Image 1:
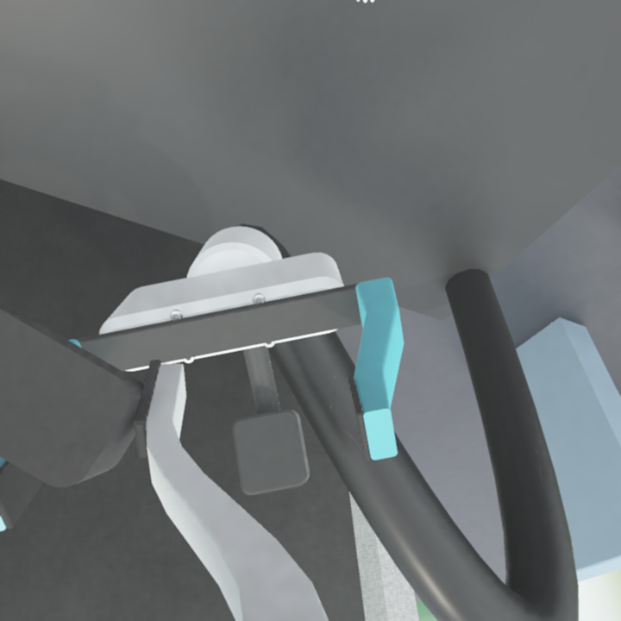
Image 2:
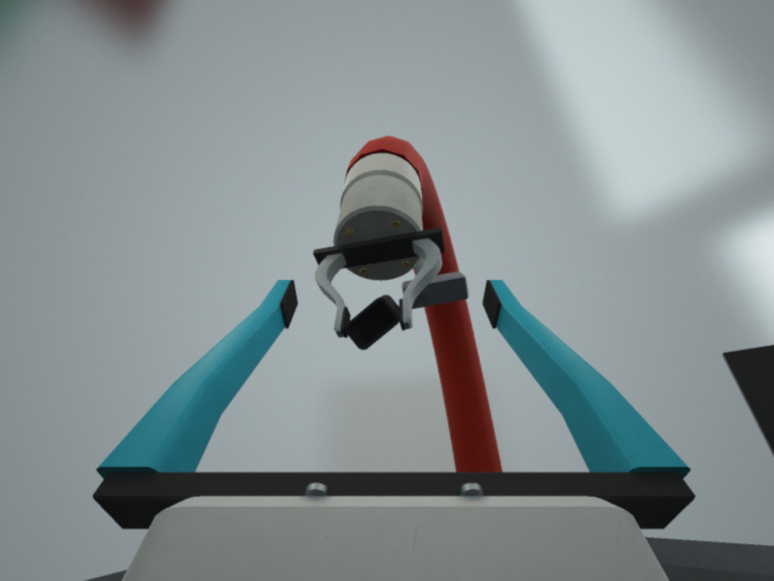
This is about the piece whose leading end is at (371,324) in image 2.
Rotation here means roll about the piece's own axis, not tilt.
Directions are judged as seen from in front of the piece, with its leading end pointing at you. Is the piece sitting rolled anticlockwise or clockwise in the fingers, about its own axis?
Anticlockwise
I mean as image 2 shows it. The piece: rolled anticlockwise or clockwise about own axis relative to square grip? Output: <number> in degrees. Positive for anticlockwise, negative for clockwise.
31
